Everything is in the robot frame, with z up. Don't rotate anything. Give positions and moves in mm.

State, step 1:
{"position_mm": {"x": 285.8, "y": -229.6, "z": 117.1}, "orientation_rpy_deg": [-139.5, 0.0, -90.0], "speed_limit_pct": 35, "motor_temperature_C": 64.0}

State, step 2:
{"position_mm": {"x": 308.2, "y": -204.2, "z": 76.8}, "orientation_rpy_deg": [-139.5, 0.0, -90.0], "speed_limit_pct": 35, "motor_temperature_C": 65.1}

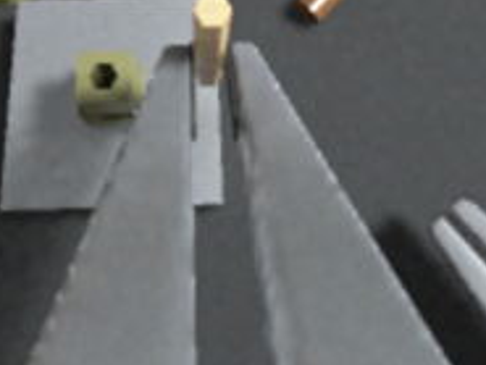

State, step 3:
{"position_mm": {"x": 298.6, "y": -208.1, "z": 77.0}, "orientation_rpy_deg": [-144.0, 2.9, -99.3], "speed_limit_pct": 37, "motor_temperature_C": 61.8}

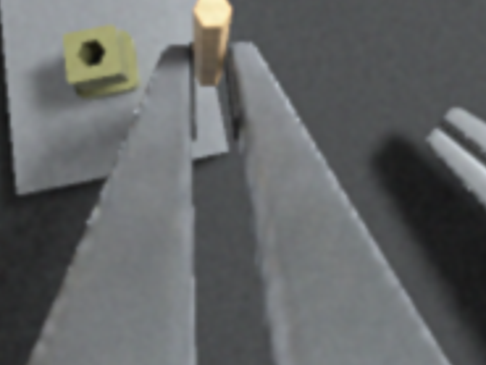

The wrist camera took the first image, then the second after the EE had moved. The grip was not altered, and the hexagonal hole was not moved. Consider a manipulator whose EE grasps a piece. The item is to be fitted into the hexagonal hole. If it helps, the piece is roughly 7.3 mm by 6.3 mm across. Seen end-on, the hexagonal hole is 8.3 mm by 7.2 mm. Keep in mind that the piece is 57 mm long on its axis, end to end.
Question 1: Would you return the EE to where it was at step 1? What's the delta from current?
{"x": -12.8, "y": -21.5, "z": 40.1}
